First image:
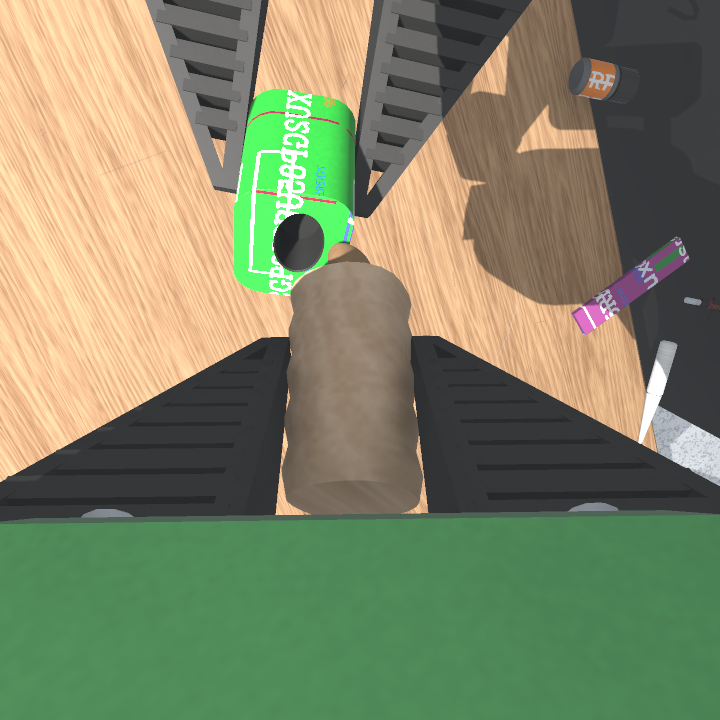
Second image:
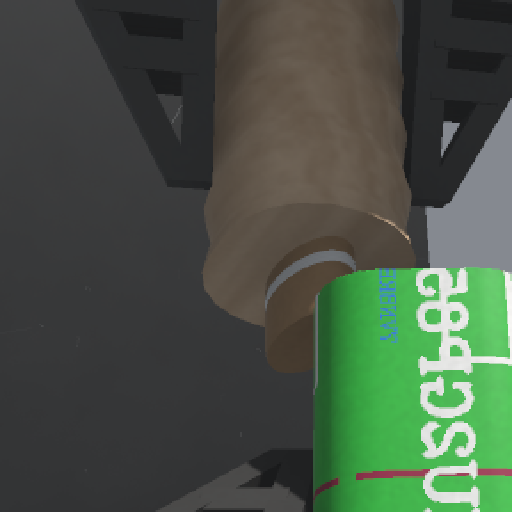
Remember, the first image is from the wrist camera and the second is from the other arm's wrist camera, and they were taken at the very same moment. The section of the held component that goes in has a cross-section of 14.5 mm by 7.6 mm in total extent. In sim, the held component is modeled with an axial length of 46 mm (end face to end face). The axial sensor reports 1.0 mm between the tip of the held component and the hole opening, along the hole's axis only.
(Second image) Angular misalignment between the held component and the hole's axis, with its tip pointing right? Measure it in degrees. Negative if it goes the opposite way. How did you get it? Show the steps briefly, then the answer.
Tip at (310, 343)
30 mm back along its center line: (306, 119)
If it were straight, that would be at (312, 113)
The difference has a component of 6.6 px left
At about 8.71 px/mm, that's 6.6 / 8.71 = 0.8 mm
Its back end leans asin(0.8 / 30) = 2° that way, so its tip points right
Final answer: 2

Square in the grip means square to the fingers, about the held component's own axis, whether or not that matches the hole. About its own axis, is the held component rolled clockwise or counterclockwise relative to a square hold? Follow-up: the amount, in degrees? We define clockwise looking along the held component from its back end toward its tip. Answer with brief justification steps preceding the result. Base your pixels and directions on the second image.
Across its tip, its midline runs from (279, 334) to (340, 351)
Square in the fingers, that would run from (275, 341) to (344, 345)
So it's rolled about 22° counterclockwise
Final answer: Counterclockwise, 22 deg

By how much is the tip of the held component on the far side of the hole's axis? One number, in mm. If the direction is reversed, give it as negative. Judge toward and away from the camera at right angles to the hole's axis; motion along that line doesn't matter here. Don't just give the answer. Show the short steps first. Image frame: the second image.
The second image: tip at (310, 343), hole at (411, 337)
The first image: tip at (351, 264), hole at (298, 244)
Let g be the gap along the axis, d the offset away from the second image's camera, and s the offset to the right in the second image
s ≈ -10.4 mm
In the second image it looks -0.3 mm out along the axis: 0.87 g - 0.49 d - 0.03 s = -0.3
In the first image it looks 2.8 mm out along the axis: 0.75 g + 0.66 d - 0.01 s = 2.8
Solving: g = 1.0 mm, d = 3.0 mm
Final answer: 3.0

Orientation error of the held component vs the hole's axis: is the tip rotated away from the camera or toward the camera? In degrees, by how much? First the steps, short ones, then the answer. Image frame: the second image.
Tip at (310, 343)
30 mm back along its center line: (306, 119)
If it were straight, that would be at (312, 113)
The difference has a component of 5.8 px away from the camera
At about 5.99 px/mm, that's 5.8 / 5.99 = 1.0 mm
Its back end leans asin(1.0 / 30) = 2° that way, so its tip points toward the camera
Final answer: Toward, 2 deg

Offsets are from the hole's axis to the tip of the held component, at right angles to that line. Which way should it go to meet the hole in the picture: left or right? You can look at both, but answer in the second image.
Right

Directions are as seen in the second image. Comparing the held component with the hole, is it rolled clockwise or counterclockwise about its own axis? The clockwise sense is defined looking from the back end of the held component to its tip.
Counterclockwise
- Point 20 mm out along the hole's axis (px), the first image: (291, 333)
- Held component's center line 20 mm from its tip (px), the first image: (352, 355)
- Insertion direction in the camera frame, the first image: [0.00, -0.86, 0.51]
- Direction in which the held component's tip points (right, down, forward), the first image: [-0.02, -0.88, 0.48]
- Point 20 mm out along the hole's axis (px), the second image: (406, 176)
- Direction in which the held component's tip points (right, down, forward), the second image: [0.06, 0.91, -0.40]
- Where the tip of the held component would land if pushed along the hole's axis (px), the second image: (310, 352)
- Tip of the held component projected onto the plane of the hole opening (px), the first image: (351, 260)
